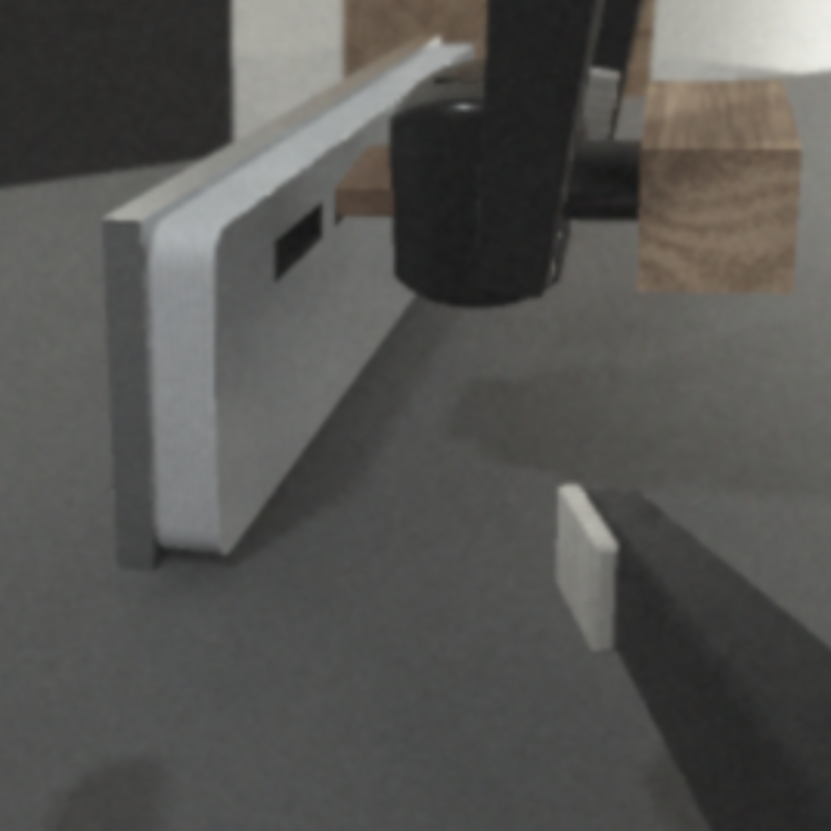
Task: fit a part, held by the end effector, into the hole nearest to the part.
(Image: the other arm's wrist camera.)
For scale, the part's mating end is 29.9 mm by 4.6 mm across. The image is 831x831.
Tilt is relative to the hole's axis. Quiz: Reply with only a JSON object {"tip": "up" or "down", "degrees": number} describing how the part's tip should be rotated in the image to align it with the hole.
{"tip": "up", "degrees": 3}
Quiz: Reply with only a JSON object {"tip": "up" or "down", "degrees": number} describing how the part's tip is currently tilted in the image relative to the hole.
{"tip": "down", "degrees": 3}
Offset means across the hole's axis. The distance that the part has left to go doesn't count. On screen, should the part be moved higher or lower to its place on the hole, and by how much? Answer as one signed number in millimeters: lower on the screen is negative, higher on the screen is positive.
-11.2 mm
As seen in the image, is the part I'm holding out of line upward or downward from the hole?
upward
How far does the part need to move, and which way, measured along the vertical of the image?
11.2 mm toward the bottom
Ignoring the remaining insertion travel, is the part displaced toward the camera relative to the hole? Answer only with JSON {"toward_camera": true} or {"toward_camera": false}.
{"toward_camera": true}
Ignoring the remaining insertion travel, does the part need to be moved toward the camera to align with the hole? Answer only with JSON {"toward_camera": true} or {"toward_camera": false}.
{"toward_camera": false}
